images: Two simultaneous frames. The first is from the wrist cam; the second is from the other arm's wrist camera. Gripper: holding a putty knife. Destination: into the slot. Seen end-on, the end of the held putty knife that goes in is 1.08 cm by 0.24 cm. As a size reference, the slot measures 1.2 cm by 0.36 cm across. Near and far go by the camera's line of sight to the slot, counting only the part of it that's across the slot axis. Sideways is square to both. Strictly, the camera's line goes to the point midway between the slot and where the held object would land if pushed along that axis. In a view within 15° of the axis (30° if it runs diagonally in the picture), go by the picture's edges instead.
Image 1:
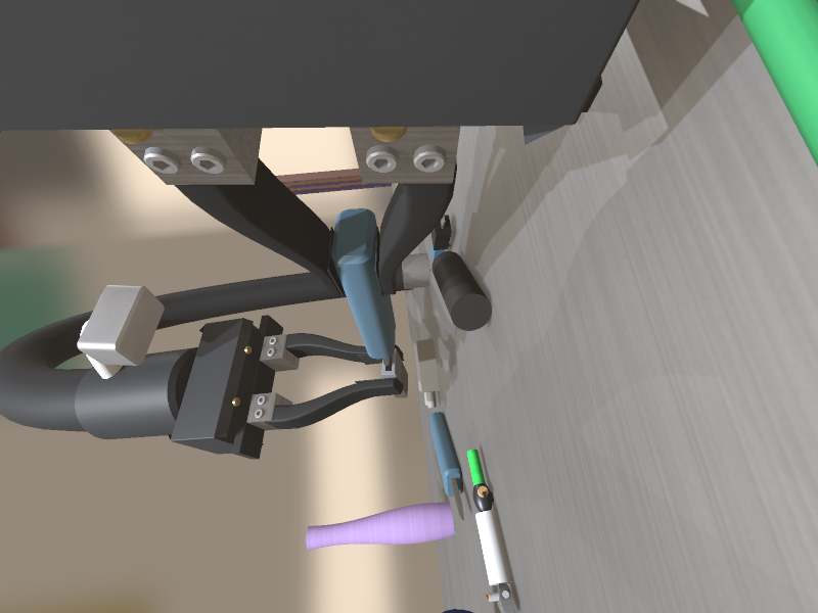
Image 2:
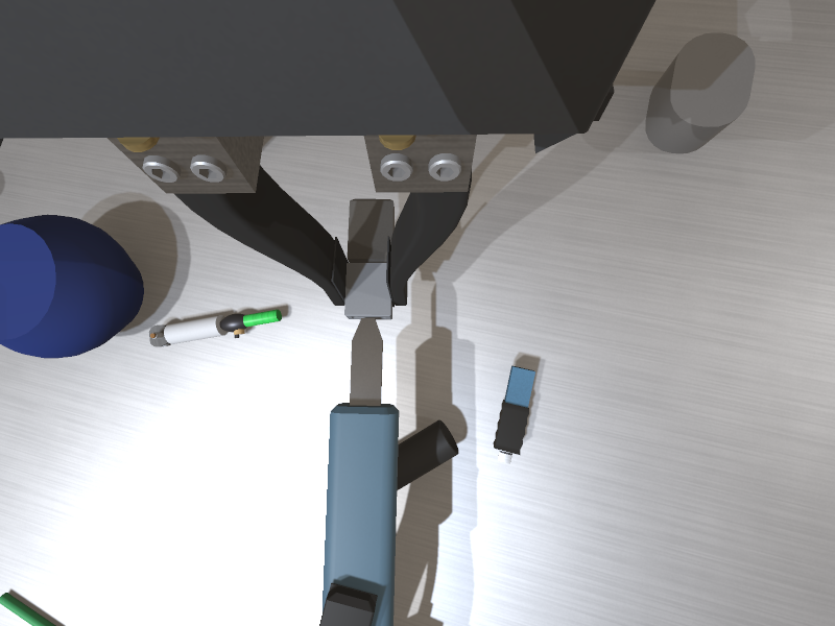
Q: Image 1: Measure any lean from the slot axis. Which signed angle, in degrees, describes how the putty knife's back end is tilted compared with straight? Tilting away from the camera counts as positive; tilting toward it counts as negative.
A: -3°
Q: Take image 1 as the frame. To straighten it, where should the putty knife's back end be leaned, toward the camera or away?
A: It should be leaned away from the camera.
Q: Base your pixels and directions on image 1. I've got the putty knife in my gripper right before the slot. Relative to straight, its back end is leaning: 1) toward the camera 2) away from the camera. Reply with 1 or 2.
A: 1
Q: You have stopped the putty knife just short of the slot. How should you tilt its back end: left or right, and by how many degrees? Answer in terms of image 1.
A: Left, 5°
